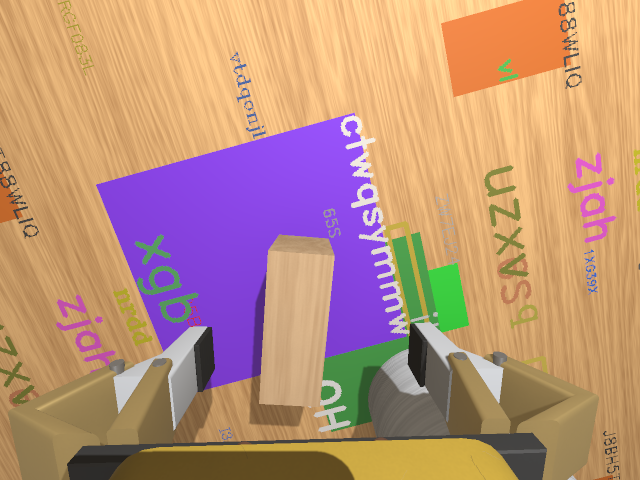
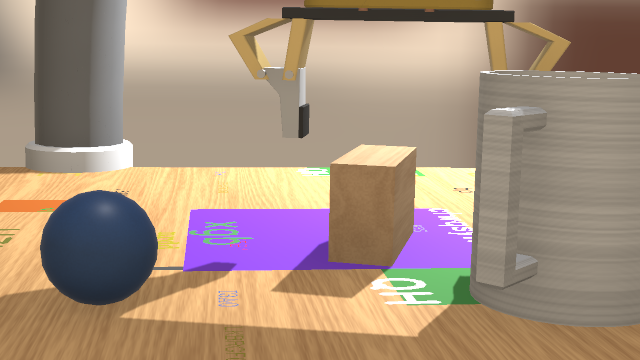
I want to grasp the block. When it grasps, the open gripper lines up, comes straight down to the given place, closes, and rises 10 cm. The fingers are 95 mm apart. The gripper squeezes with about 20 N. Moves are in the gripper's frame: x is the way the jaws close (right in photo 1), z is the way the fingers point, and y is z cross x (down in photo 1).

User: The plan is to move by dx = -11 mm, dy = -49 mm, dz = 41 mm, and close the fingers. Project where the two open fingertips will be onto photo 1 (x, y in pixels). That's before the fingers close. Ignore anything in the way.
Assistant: (212, 234) and (371, 233)

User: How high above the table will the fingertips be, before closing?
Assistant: 19 mm

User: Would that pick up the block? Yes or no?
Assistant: Yes
